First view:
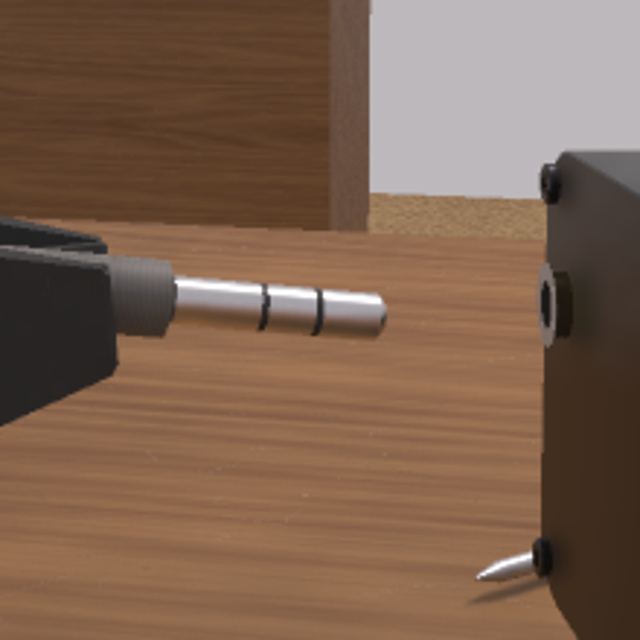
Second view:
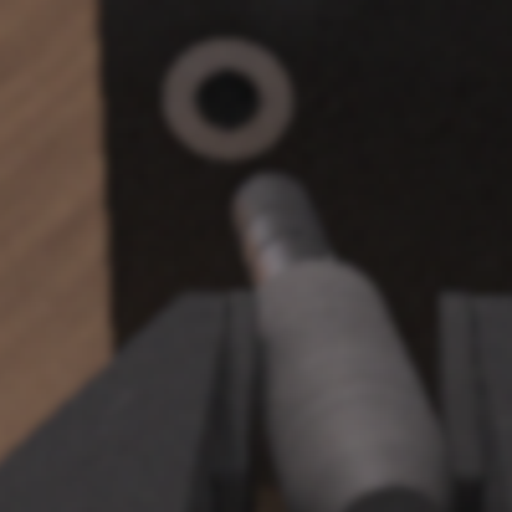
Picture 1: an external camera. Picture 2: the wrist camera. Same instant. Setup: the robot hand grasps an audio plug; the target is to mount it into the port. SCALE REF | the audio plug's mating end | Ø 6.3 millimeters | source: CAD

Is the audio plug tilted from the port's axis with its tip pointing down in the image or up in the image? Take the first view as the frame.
down

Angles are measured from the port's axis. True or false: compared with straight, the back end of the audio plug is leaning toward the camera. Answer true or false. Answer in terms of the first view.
true

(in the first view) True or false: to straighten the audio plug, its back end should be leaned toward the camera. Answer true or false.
false

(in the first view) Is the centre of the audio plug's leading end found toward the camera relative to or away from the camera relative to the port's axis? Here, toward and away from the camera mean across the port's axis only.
toward

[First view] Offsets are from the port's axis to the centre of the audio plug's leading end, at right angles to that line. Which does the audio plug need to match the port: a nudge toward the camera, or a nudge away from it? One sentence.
It needs a nudge away from the camera.

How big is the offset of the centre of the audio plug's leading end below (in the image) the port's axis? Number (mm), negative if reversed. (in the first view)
1.3
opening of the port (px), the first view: [546, 304]
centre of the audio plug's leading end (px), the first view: [381, 318]
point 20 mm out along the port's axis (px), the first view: [404, 307]
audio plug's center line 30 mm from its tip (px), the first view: [164, 299]
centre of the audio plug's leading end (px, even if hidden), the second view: [270, 208]
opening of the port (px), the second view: [227, 99]
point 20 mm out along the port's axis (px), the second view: [215, 186]
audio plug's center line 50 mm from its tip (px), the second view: [353, 438]
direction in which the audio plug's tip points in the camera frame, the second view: [-0.12, -0.29, 0.95]
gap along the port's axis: 23.9 mm
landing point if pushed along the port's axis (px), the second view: [280, 102]
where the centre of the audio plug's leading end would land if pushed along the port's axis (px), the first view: [554, 314]

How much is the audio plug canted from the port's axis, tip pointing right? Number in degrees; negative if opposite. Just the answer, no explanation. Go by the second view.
-7

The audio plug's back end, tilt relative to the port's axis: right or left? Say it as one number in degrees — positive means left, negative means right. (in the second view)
-7

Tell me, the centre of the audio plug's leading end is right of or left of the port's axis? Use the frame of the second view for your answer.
right

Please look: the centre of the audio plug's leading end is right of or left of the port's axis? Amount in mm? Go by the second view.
right, 4.9 mm
